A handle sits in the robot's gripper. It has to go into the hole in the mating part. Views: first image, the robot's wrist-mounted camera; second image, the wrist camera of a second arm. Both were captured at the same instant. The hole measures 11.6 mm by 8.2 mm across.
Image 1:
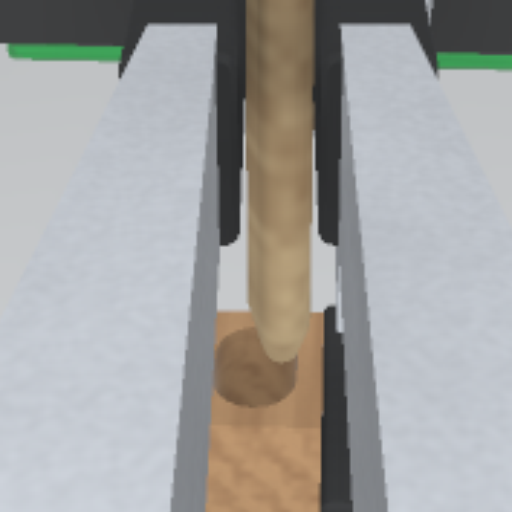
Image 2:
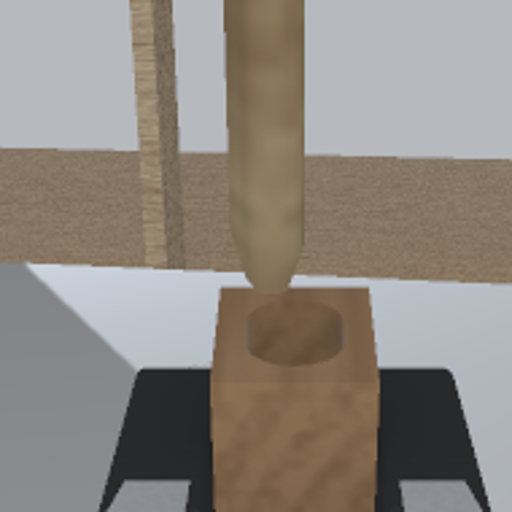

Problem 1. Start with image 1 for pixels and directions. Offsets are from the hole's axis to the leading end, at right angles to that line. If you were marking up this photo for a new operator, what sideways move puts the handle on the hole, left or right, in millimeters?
Left, 2.2 mm

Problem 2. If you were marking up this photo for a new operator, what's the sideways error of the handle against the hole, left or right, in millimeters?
Right, 2.2 mm

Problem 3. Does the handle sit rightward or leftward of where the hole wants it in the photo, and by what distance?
Rightward, 2.2 mm

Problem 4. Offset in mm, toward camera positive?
1.7 mm

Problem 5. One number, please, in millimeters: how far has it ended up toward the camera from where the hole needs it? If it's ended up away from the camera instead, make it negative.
+1.7 mm

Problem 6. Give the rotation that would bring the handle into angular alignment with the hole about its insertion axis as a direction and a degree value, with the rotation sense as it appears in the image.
clockwise 22 deg

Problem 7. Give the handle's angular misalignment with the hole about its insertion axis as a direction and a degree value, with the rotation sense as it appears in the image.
anticlockwise 22 deg

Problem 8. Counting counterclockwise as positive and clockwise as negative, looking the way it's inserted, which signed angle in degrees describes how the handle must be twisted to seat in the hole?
-22°
